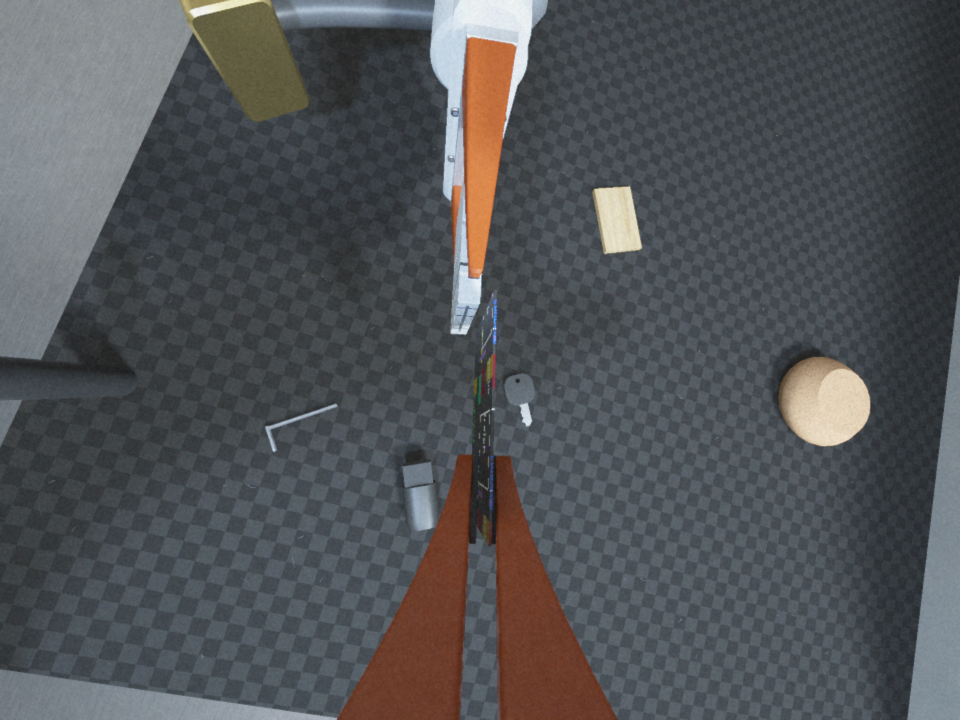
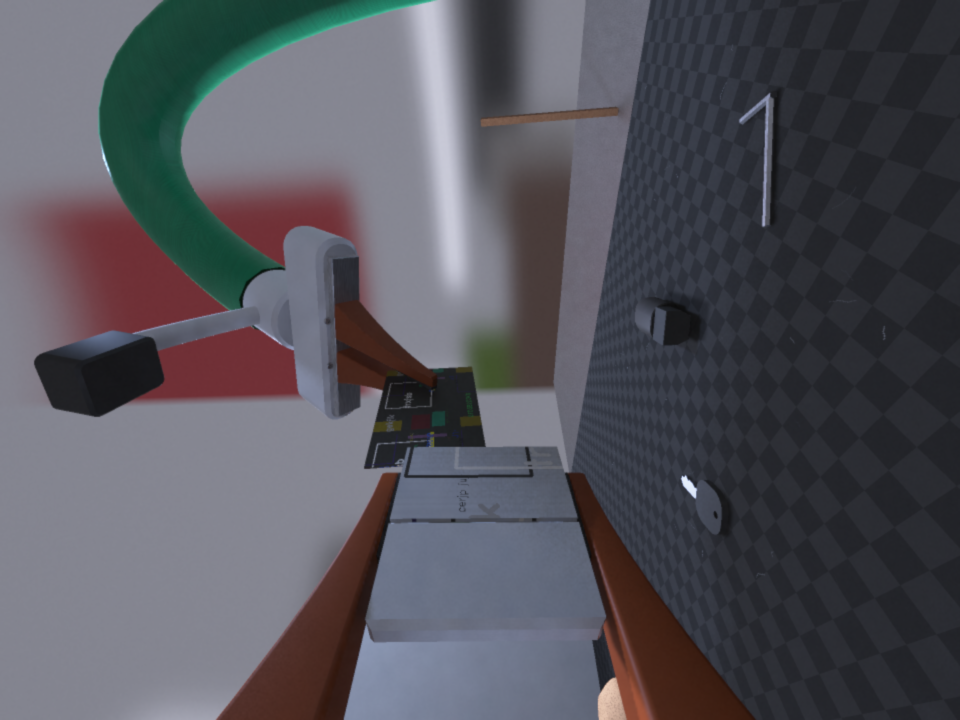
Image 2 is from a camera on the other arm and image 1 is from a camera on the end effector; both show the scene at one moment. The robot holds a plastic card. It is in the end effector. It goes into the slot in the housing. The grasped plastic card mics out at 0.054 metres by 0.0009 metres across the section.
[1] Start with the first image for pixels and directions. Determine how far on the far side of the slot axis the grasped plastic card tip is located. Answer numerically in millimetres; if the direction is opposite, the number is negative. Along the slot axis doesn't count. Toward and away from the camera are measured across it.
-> -23
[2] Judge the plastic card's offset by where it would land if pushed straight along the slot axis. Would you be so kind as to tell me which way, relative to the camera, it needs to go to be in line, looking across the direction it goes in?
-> Away from the camera
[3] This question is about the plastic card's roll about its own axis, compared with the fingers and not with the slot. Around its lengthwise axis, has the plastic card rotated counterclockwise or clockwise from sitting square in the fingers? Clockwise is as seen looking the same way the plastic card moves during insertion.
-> clockwise
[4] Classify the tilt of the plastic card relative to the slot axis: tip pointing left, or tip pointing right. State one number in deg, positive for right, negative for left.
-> -1
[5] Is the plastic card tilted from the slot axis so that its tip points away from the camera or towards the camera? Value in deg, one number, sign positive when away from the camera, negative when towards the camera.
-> 5
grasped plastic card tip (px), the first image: (484, 314)
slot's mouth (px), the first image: (462, 321)
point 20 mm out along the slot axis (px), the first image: (460, 360)
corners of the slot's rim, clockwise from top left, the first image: (466, 306), (469, 306), (460, 332), (457, 332)
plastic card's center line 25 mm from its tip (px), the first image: (483, 371)
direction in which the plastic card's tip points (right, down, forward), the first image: [0.03, -0.97, 0.23]
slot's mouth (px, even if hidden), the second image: (482, 454)
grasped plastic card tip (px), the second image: (426, 464)
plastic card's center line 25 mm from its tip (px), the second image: (428, 428)
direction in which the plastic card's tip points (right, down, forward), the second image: [0.10, 0.46, -0.88]
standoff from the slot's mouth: 3 mm
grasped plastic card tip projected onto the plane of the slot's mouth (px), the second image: (426, 468)
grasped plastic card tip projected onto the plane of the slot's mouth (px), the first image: (484, 309)
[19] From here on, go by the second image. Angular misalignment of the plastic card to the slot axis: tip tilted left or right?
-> right
